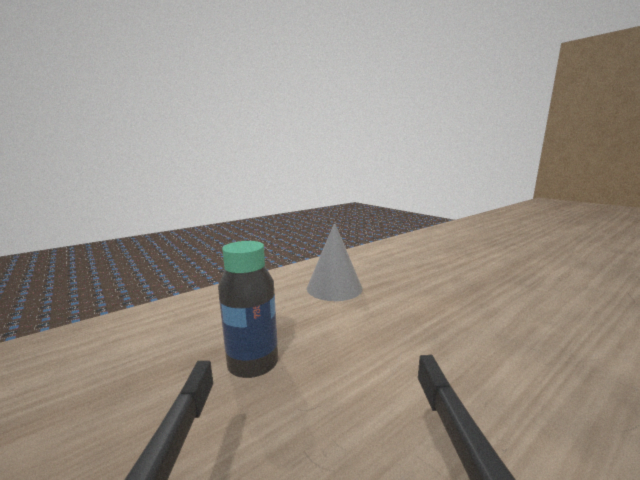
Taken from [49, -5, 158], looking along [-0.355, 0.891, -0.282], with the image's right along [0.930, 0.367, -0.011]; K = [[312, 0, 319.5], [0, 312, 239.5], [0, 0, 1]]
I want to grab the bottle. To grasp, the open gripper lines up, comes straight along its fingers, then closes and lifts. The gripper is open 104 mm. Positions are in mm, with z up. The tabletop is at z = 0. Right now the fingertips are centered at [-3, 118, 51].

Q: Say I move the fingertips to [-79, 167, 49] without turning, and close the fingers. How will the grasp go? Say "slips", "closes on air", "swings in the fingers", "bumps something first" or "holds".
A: holds

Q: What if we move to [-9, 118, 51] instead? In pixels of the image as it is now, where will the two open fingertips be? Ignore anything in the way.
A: [202, 369] and [405, 363]

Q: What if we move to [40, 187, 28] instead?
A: [338, 350] and [491, 346]

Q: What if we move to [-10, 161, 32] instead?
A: [252, 350] and [411, 346]

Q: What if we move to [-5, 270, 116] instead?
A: [319, 198] and [436, 196]
